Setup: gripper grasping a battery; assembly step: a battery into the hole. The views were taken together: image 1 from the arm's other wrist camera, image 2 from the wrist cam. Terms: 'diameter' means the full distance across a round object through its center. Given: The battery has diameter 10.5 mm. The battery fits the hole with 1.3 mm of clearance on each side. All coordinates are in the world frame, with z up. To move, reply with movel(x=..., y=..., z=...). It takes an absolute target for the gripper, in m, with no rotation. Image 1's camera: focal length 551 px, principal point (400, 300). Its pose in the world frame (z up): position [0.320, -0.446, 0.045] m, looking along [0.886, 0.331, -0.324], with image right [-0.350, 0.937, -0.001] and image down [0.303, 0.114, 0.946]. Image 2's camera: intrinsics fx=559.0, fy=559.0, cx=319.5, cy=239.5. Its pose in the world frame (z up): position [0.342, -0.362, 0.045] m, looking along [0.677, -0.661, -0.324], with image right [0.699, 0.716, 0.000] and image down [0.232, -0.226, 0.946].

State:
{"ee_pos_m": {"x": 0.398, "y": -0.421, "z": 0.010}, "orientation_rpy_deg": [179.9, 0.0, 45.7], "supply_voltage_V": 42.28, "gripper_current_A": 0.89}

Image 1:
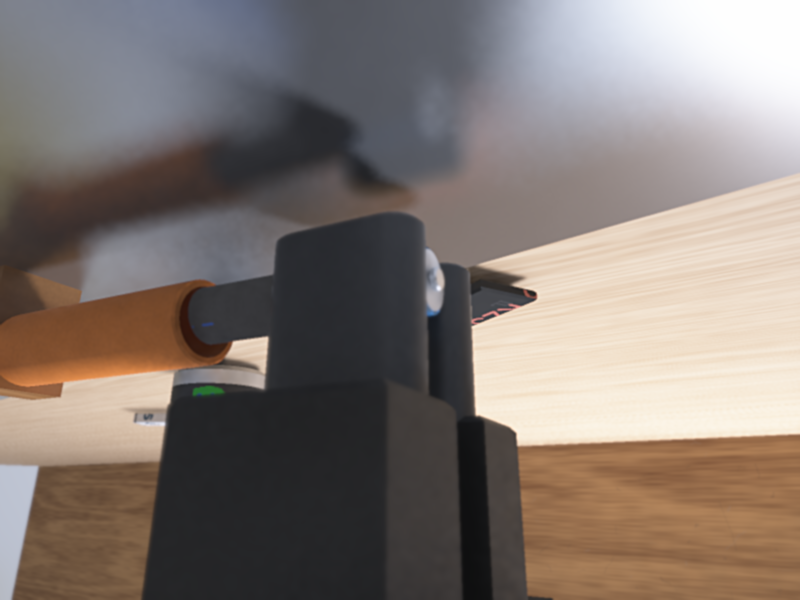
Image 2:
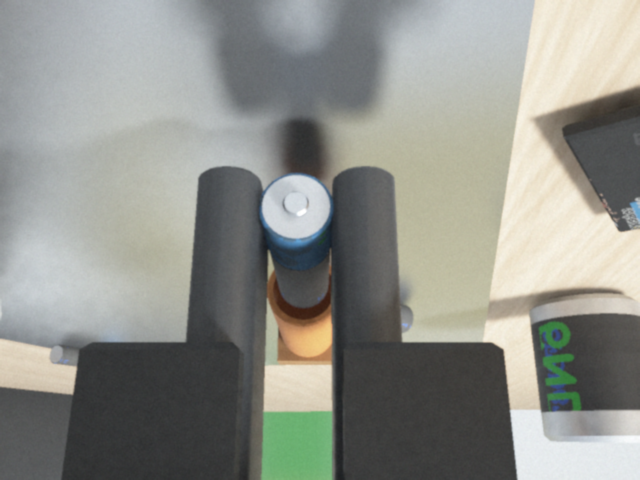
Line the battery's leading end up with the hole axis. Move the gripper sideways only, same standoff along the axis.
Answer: movel(x=0.398, y=-0.421, z=0.011)
